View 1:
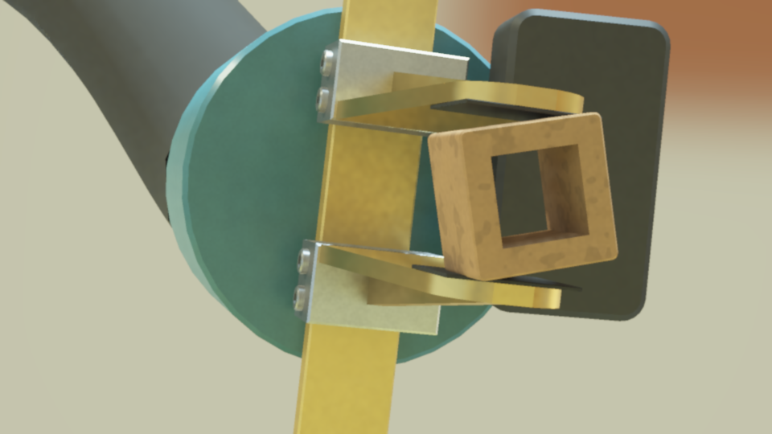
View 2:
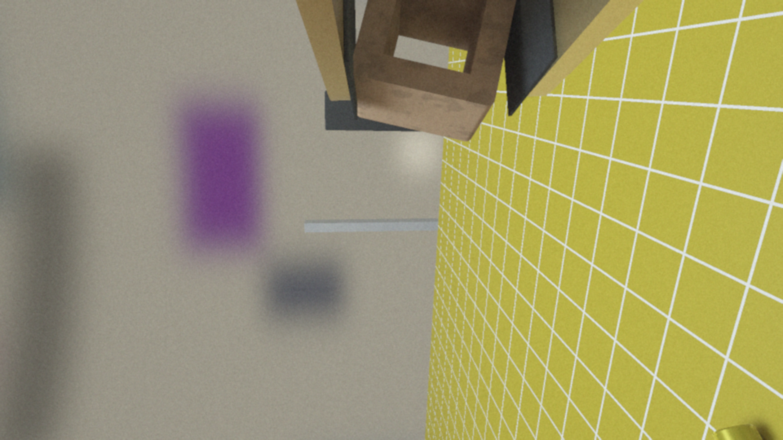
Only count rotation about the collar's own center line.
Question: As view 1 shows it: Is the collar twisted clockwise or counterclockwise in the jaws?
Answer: Counterclockwise
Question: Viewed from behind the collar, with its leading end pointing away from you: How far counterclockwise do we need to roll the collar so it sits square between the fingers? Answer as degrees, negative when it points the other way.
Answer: 15
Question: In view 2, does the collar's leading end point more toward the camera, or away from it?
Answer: Away
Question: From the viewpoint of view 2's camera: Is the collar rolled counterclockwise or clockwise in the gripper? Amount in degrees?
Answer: Clockwise, 15°
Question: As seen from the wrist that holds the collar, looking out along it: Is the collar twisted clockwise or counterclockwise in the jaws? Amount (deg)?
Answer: Clockwise, 15°
